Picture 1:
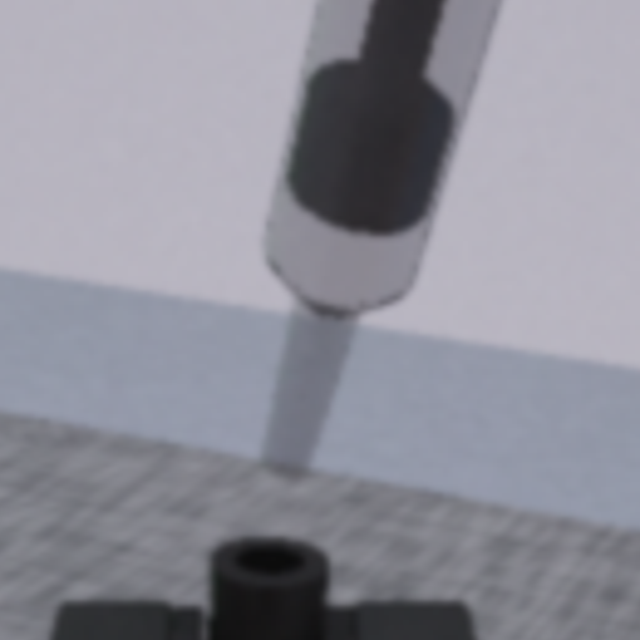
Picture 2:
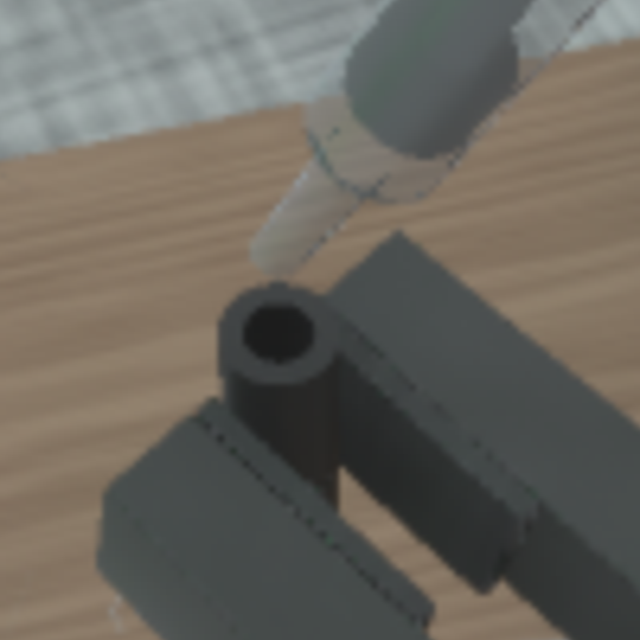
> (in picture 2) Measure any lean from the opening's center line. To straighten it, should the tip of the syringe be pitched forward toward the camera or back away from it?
The tip should be pitched forward toward the camera.
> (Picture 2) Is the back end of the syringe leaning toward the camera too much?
Yes
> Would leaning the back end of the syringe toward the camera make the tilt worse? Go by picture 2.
Yes
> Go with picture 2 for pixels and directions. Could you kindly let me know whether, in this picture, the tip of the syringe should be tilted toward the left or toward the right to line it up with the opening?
The tip should be tilted toward the right.
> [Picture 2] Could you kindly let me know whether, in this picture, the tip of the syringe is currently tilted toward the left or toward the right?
The tip is tilted toward the left.
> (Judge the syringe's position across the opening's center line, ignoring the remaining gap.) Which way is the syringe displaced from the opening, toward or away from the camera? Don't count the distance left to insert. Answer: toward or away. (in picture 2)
away
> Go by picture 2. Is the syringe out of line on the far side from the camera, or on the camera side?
On the far side from the camera, 1.4 mm.
